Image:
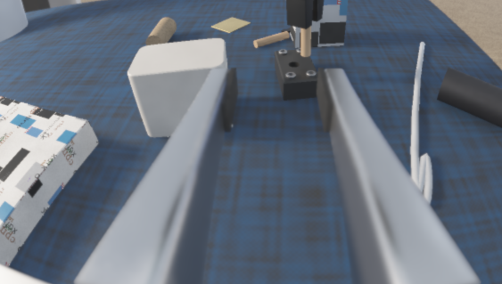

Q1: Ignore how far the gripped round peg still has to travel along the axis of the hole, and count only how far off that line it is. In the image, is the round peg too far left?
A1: No

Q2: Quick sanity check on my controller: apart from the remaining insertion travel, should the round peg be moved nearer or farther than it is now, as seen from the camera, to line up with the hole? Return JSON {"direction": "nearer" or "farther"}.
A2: {"direction": "nearer"}
